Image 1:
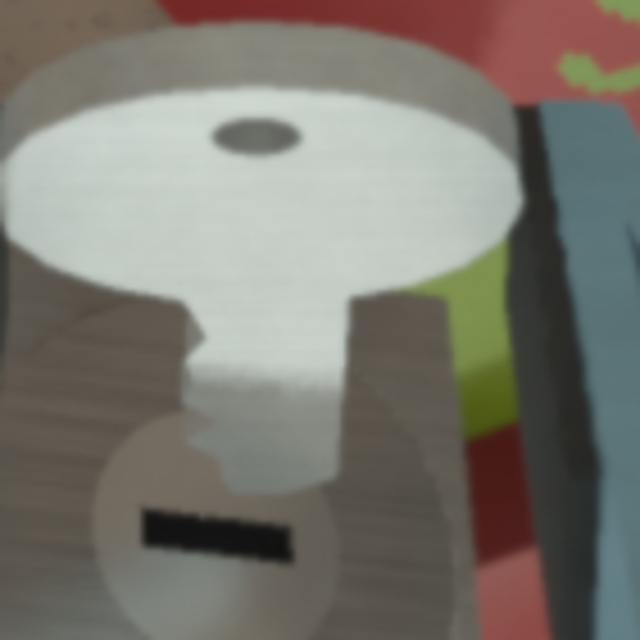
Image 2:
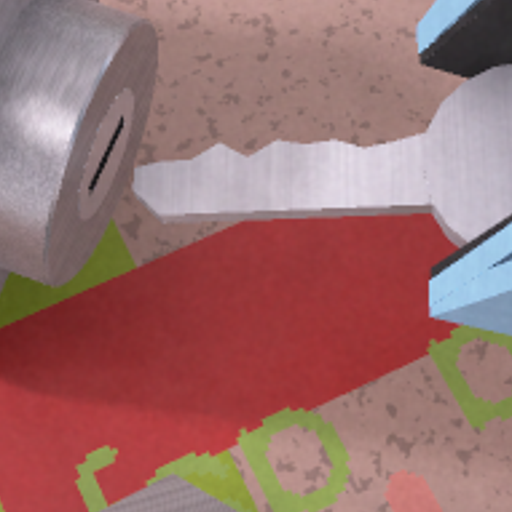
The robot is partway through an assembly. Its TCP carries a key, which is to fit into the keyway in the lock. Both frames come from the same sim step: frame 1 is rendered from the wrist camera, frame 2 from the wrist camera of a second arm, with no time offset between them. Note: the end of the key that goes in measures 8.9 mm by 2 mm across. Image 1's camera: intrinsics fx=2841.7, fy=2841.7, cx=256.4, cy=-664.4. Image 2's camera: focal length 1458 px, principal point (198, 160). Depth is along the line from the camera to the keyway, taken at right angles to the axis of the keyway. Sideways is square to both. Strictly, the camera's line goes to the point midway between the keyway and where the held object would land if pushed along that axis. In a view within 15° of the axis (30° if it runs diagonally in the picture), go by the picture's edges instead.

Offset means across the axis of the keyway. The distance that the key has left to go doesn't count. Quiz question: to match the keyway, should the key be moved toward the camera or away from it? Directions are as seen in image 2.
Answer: Toward it

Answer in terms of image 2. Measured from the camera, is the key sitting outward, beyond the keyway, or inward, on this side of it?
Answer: Outward

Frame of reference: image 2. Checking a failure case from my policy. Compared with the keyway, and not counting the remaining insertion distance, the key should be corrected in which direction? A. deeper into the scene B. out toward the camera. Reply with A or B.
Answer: B

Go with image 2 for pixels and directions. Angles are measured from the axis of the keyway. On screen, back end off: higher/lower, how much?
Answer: Higher, 21°

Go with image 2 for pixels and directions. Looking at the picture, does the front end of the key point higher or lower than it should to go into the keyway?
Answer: lower

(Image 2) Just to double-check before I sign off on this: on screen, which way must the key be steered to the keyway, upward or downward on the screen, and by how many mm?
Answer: Upward, 2 mm

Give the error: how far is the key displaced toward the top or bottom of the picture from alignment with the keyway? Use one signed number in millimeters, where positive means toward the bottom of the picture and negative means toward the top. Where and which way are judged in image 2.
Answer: +2 mm

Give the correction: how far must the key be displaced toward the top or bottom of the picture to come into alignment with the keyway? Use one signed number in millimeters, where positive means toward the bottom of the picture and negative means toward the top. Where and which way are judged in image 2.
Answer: -2 mm
